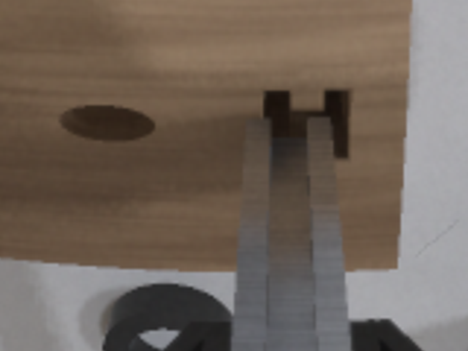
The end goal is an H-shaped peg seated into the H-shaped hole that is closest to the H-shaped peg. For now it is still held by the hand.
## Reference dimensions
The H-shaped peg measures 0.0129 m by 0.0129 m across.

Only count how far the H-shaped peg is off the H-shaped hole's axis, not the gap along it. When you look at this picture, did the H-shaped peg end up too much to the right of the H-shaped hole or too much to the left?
left
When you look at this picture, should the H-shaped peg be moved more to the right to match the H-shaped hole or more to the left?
right
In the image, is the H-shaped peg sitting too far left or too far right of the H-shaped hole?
Left
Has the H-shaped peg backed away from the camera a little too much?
Yes
